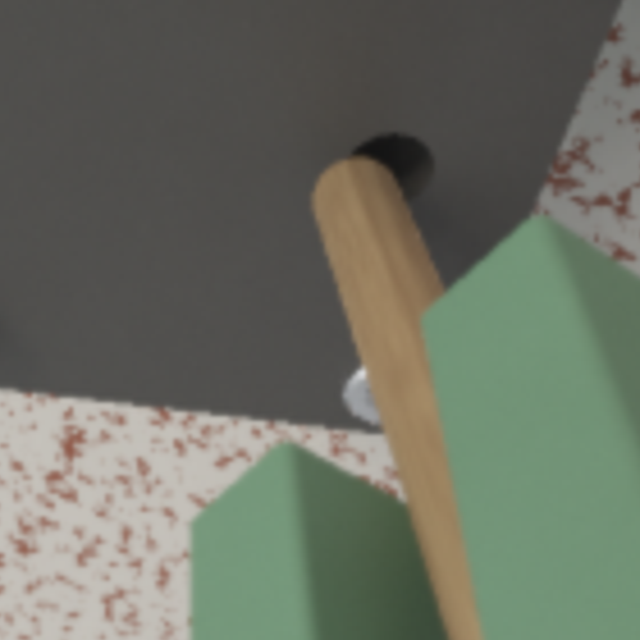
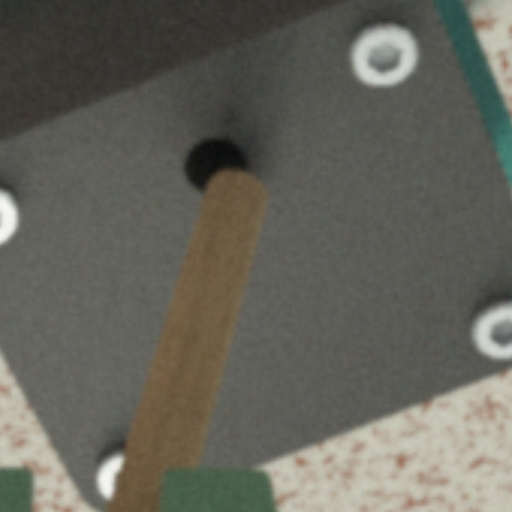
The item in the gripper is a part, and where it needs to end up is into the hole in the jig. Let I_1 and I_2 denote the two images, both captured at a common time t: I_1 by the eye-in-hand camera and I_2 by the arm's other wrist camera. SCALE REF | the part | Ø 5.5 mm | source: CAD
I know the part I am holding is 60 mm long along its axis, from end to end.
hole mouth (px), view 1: (389, 170)
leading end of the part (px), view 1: (355, 197)
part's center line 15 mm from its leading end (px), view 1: (389, 287)
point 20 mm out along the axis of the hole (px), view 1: (429, 386)
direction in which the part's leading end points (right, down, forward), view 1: [-0.04, -0.48, 0.88]
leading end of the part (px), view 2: (238, 191)
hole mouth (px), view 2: (215, 166)
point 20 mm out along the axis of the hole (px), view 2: (230, 308)
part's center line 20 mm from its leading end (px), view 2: (187, 369)
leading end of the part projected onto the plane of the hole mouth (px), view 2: (237, 180)
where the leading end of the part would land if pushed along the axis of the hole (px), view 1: (352, 180)
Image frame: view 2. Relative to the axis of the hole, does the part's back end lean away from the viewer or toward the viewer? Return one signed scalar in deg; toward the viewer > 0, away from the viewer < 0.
-8
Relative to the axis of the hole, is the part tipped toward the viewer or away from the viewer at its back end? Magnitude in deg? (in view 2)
8° away
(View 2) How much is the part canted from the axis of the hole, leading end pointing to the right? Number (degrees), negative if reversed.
16
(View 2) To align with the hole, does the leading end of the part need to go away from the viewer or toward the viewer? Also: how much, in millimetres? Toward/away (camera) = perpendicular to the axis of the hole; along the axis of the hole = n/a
1.7 mm toward
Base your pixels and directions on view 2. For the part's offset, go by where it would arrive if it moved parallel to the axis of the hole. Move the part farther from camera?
No
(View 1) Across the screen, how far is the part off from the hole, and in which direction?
2.4 mm to the left
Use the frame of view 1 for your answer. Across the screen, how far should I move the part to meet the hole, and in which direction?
2.4 mm to the right
